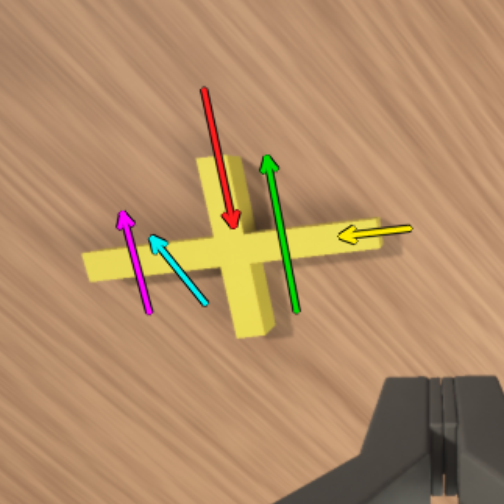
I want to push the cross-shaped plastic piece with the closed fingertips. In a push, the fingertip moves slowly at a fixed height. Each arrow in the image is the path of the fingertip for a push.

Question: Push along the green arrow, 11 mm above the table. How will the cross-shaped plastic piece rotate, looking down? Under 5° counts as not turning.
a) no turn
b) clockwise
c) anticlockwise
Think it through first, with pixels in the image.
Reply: The push goes from (296, 311) to (266, 157).
In the image, it goes mostly up.
The center of mass is at (238, 248).
The push's line passes right of the center of mass.
Pushing up, right of the center of mass, turns it counterclockwise.
Answer: c
